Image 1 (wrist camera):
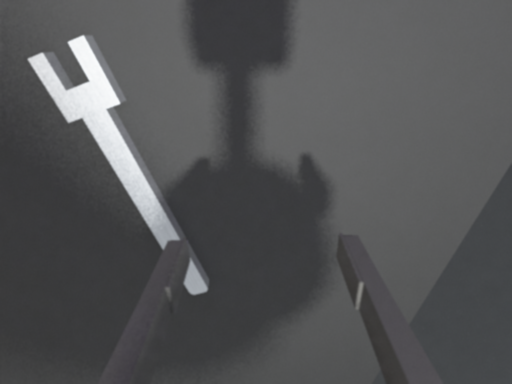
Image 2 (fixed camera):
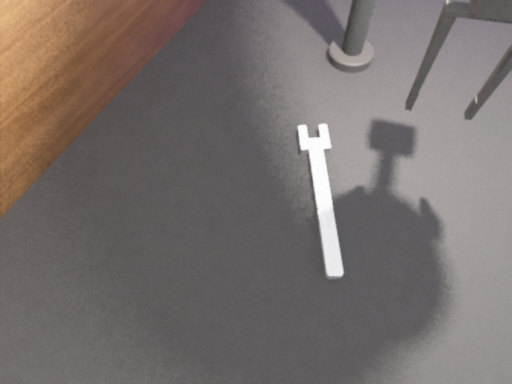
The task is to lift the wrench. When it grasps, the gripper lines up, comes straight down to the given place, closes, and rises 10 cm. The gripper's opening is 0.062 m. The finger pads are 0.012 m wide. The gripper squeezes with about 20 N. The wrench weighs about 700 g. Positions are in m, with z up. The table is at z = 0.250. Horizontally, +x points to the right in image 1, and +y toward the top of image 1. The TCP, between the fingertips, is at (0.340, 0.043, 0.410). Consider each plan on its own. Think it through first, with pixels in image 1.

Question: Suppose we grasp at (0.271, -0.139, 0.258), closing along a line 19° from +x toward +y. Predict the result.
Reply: Open fingertips: (174, 295) and (223, 282)
Their height above the table: 0.008 m
Way in: clear.
The fingers overlap it by 0.005 m from their tips.
Width at the pads: 0.022 m
Once gripped, the pads press on it head-on.
Weight: about 700 g
Center of mass: (138, 182), 0.143 m horizontally from the middle of where it's gripped
That's more twist than the pads can resist.
Answer: It swings in the fingers, since they grip too far from its center of mass.

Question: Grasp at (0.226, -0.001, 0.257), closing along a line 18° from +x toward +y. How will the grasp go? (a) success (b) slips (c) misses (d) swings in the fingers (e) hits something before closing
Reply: Open fingertips: (109, 190) and (167, 172)
Their height above the table: 0.007 m
Way in: clear.
The fingers overlap it by 0.006 m from their tips.
Width at the pads: 0.022 m
Once gripped, the pads press on it head-on.
Weight: about 700 g
Center of mass: (138, 182), 0.001 m horizontally from the middle of where it's gripped
The pads can hold that.
Answer: a

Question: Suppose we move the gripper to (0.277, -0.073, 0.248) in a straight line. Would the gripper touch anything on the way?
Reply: Path of the gripper's tip: (262, 247) to (200, 237)
Height above the table: 0.160 m to -0.002 m
After 0.191 m, a finger hits the wrench at (171, 234).
Answer: Yes

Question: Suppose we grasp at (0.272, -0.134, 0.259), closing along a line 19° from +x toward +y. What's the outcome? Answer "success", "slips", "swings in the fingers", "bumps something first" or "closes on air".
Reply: Open fingertips: (174, 292) and (223, 279)
Their height above the table: 0.009 m
Way in: clear.
The fingers overlap it by 0.004 m from their tips.
Width at the pads: 0.021 m
Once gripped, the pads press on it head-on.
Weight: about 700 g
Center of mass: (138, 182), 0.140 m horizontally from the middle of where it's gripped
That's more twist than the pads can resist.
Answer: swings in the fingers

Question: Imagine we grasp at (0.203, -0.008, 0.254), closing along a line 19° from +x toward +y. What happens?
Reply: Open fingertips: (88, 196) and (145, 177)
Their height above the table: 0.004 m
Way in: a finger hits the wrench at (145, 187).
Answer: A finger hits the wrench on the way in.

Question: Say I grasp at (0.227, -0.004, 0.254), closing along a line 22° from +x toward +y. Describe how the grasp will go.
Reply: Open fingertips: (113, 193) and (169, 171)
Their height above the table: 0.004 m
Way in: clear.
The fingers overlap it by 0.009 m from their tips.
Width at the pads: 0.022 m
Once gripped, the pads press on it head-on.
Weight: about 700 g
Center of mass: (138, 182), 0.003 m horizontally from the middle of where it's gripped
The pads can hold that.
Answer: It's held firmly, and lifts cleanly.

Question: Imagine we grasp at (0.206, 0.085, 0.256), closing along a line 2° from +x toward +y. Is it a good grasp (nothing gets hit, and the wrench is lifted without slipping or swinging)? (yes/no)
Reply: Open fingertips: (56, 86) and (132, 84)
Their height above the table: 0.006 m
Way in: a finger hits the wrench at (53, 95).
Answer: no

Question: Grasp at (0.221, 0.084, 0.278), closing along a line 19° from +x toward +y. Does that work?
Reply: Open fingertips: (65, 106) and (136, 77)
Their height above the table: 0.028 m
Way in: clear.
Between the pads: nothing. They close 0.015 m short of it.
Answer: No
